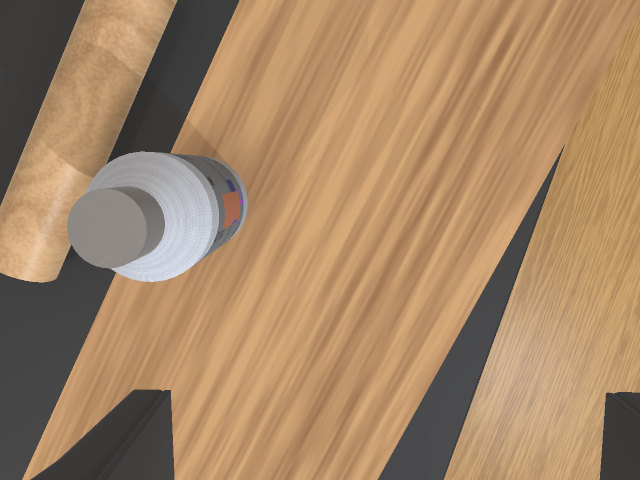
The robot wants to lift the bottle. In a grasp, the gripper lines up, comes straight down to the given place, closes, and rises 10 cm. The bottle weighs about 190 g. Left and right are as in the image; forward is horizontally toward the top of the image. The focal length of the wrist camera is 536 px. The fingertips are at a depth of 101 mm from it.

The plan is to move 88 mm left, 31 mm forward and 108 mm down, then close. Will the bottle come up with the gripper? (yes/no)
yes
